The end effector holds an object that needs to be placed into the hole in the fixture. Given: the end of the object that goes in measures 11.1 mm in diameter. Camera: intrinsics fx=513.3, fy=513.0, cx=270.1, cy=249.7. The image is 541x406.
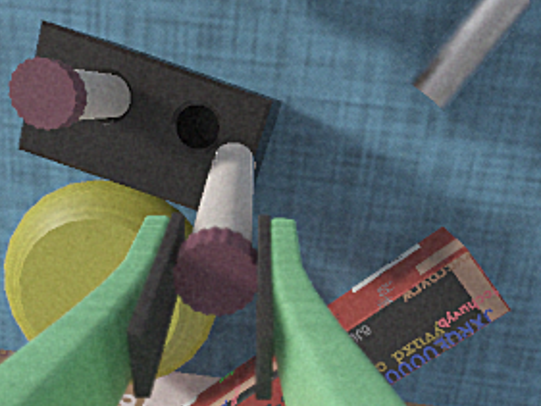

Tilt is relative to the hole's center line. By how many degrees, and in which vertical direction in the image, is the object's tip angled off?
11° up
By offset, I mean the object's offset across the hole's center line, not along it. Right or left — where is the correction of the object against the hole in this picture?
Left
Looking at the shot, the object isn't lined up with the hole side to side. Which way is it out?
Right
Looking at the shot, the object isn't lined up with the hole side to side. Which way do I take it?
Left
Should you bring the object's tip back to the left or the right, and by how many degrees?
The right, 5°
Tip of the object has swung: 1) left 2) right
1
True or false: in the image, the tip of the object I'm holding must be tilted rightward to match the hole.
True
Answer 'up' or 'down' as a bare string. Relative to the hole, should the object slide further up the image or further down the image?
up
